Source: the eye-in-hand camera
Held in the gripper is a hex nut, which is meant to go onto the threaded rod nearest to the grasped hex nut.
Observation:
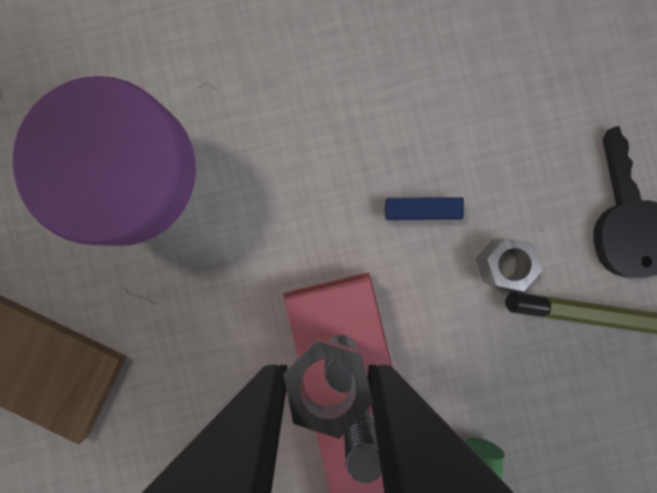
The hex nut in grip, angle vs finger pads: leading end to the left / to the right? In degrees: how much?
0°
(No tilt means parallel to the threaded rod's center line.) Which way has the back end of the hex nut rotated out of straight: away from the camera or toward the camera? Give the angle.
Toward the camera, 11°
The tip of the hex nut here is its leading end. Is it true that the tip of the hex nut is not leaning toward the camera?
Yes
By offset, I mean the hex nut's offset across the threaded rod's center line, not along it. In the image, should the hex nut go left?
No
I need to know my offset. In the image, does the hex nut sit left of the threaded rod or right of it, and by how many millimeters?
Left of it, 3.8 mm
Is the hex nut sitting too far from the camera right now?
No
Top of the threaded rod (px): [343, 374]
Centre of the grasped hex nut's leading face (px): [328, 379]
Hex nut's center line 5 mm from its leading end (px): [328, 384]
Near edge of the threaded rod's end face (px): [342, 355]
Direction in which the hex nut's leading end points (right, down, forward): [0.00, 0.20, 0.98]
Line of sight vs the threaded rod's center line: 22°
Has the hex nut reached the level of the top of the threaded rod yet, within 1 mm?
No
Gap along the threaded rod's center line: 8.3 mm
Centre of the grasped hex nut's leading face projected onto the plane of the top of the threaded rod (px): [328, 365]
